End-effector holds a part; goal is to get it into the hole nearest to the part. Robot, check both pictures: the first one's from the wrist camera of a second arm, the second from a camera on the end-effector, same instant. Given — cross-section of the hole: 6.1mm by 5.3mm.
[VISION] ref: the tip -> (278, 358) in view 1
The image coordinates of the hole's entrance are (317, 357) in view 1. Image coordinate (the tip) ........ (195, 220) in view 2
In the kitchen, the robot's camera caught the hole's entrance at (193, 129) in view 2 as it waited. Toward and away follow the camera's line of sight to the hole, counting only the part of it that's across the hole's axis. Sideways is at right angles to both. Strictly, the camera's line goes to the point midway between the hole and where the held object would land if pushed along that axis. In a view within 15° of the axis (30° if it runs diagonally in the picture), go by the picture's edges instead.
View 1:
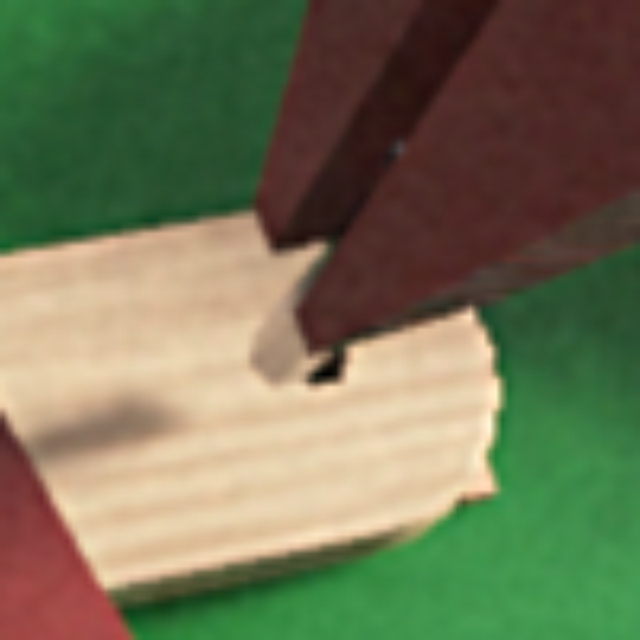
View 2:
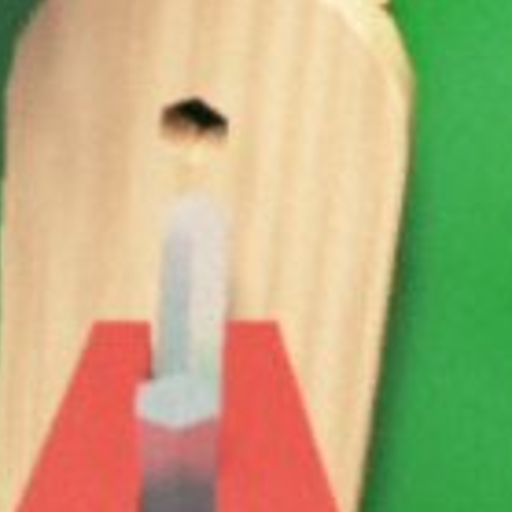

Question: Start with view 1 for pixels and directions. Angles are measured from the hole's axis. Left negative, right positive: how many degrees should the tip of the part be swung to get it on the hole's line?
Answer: 6.8°

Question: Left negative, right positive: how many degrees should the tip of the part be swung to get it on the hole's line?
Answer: 6.8°

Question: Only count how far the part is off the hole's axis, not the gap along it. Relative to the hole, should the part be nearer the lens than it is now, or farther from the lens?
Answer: Farther

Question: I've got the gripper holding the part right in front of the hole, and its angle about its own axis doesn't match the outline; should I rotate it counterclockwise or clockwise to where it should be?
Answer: Rotate it 5.2° clockwise.
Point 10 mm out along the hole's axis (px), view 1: (345, 299)
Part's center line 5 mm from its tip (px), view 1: (294, 339)
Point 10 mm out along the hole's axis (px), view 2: (166, 199)
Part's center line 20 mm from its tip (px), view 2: (189, 379)
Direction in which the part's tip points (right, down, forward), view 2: [0.00, -0.59, 0.81]
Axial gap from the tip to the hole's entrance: 4 mm
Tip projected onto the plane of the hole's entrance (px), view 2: (207, 189)
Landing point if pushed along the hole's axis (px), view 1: (266, 383)
